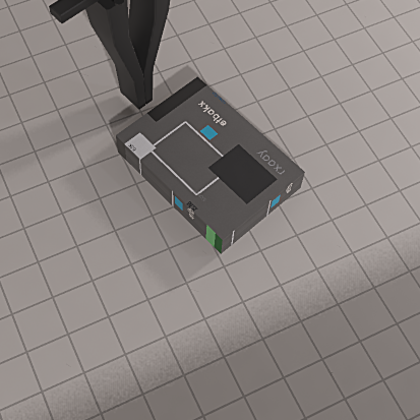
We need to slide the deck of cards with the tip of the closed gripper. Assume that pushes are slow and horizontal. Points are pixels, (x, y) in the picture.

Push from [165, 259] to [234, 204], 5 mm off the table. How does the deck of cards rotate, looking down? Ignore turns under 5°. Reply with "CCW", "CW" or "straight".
CCW
